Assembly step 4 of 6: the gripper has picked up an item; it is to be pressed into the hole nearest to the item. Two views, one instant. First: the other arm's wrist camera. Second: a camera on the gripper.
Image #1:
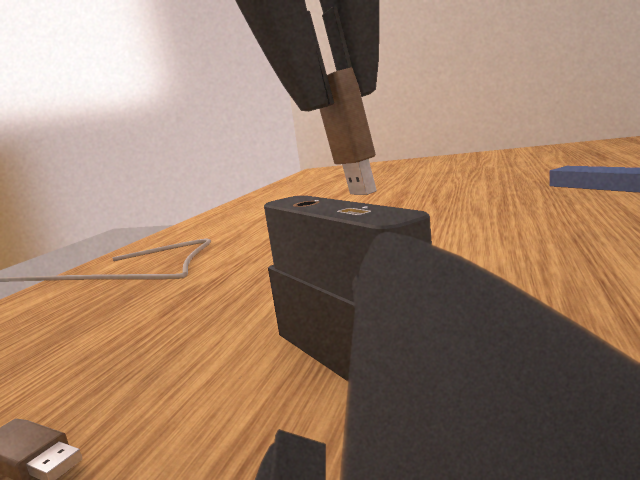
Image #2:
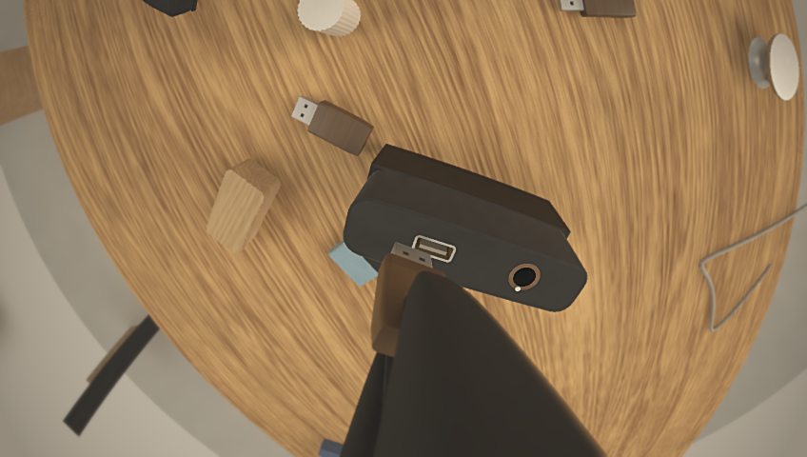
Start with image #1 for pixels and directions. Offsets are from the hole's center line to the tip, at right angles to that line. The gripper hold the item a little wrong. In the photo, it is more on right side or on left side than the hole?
Right side
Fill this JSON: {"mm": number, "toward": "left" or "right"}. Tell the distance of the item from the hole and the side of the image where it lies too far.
{"mm": 4.2, "toward": "right"}
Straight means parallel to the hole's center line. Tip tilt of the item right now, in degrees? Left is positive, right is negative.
-8°
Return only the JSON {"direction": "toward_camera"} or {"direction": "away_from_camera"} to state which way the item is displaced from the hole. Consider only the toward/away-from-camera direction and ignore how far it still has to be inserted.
{"direction": "toward_camera"}
